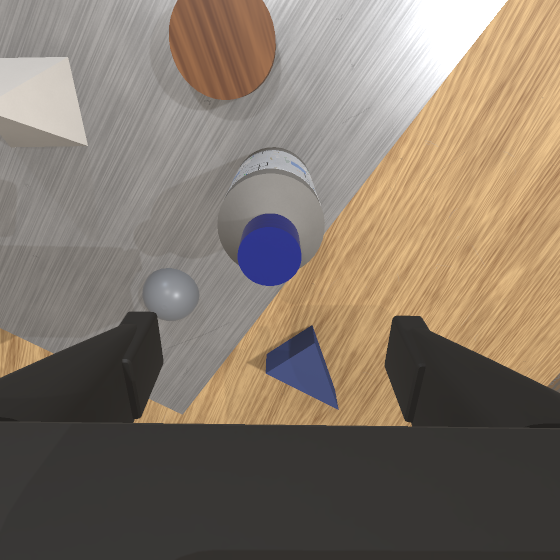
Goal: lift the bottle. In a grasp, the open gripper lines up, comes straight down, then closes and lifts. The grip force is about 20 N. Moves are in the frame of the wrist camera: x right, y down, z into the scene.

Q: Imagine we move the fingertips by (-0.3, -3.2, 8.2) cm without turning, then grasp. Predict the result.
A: It's held firmly, and lifts cleanly.
